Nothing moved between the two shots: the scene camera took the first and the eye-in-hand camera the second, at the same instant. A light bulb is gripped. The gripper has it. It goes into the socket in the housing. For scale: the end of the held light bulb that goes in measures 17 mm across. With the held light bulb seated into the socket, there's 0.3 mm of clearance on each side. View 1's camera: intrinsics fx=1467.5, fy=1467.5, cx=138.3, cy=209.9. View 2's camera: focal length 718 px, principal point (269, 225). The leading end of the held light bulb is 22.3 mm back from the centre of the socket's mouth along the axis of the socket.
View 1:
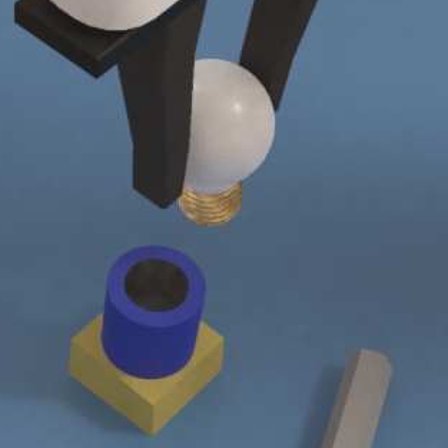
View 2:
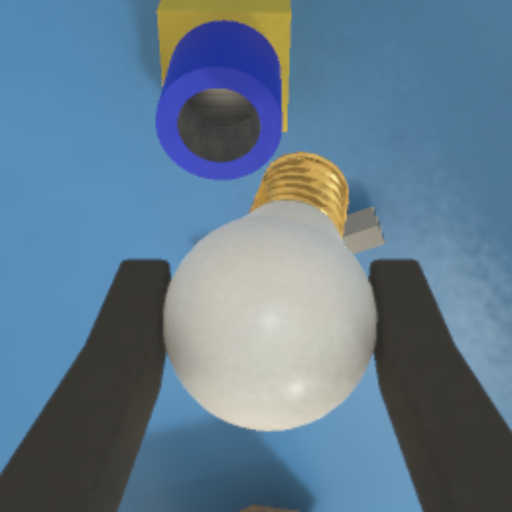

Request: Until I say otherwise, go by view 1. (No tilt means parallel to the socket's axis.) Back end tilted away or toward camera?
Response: toward

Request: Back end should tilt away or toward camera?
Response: away

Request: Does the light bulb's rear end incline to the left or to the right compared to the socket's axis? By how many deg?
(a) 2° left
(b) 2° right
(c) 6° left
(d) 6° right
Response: c

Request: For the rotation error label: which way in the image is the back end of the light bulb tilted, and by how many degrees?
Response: Left, 6°

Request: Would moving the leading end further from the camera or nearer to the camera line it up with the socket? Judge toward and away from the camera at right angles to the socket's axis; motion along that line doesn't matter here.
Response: Nearer

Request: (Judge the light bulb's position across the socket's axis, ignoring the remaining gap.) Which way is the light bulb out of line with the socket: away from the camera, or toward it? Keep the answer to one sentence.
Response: It is out of line away from the camera.

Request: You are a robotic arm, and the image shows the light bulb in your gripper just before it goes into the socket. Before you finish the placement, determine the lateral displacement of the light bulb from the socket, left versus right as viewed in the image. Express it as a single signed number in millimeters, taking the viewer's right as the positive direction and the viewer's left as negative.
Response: +10.3 mm
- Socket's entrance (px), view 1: (156, 285)
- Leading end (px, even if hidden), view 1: (210, 200)
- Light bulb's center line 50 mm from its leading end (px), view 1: (210, 91)
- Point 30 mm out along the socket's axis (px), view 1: (167, 217)
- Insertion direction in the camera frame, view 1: [-0.08, 0.62, 0.78]
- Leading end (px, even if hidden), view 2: (305, 188)
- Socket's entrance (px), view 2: (219, 126)
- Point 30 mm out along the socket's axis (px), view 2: (209, 206)
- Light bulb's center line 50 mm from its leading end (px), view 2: (250, 390)
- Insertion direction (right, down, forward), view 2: [0.00, -0.59, 0.81]
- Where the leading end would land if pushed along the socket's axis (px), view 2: (301, 131)
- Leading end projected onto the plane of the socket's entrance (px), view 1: (200, 250)

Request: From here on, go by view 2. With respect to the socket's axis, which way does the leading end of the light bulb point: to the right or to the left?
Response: Right

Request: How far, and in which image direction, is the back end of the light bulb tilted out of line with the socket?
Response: 11° to the left
